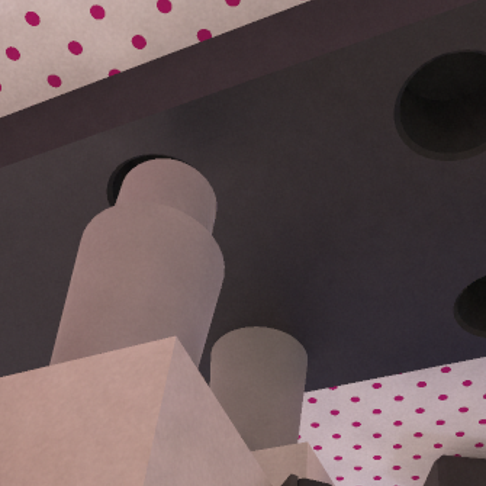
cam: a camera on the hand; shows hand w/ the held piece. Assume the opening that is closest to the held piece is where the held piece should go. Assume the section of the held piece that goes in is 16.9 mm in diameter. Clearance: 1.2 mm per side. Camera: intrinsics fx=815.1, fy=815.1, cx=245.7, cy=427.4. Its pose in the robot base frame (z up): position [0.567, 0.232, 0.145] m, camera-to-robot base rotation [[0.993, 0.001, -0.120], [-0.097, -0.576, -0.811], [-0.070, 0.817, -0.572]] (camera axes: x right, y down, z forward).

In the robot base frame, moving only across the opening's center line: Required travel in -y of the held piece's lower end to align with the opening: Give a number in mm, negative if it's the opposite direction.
11.0
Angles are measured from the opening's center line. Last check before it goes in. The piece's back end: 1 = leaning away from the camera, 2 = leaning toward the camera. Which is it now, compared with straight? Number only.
2
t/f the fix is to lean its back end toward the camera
false
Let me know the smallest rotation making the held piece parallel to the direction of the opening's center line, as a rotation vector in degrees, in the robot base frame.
[4, 1, 0]
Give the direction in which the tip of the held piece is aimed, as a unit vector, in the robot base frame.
[0.02, -0.07, -1.00]
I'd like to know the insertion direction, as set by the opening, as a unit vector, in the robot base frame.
[0.00, 0.00, -1.00]
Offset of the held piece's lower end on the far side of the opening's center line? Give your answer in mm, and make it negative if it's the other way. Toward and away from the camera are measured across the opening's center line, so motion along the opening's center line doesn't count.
-12.2
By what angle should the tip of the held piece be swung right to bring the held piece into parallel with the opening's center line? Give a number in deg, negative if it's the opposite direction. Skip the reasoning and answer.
-2.7
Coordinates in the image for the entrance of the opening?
[160, 199]
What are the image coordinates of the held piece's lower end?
[169, 199]
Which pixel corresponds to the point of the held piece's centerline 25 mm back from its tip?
[143, 296]
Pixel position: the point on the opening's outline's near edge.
[168, 160]
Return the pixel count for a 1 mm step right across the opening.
5.2
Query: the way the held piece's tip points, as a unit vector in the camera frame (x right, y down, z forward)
[0.10, -0.77, 0.63]
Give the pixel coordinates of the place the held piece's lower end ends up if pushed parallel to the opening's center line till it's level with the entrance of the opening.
[178, 150]
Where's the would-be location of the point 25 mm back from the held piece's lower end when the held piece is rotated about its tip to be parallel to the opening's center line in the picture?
[149, 304]
